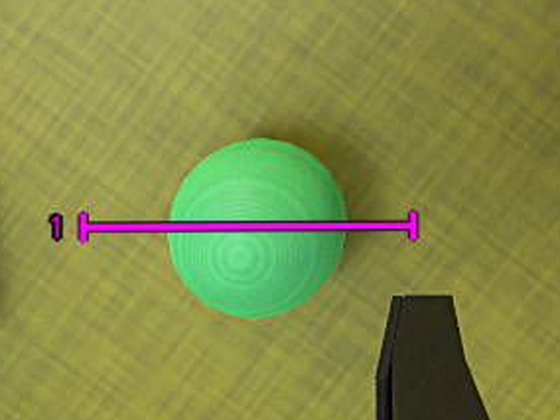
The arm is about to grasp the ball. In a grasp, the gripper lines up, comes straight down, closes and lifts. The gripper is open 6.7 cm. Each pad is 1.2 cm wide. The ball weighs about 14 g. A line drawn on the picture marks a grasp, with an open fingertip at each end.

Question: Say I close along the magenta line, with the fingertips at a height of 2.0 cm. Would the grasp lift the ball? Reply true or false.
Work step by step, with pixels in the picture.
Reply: Open fingertips: (83, 227) and (413, 225)
Way in: clear.
The fingers overlap it by 1.5 cm from their tips.
Width at the pads: 3.5 cm
Once gripped, the pads press on it about 10° from head-on.
Weight: about 14 g
Center of mass: (258, 226), 0.1 cm horizontally from the middle of where it's gripped
The pads can hold that.
Answer: true
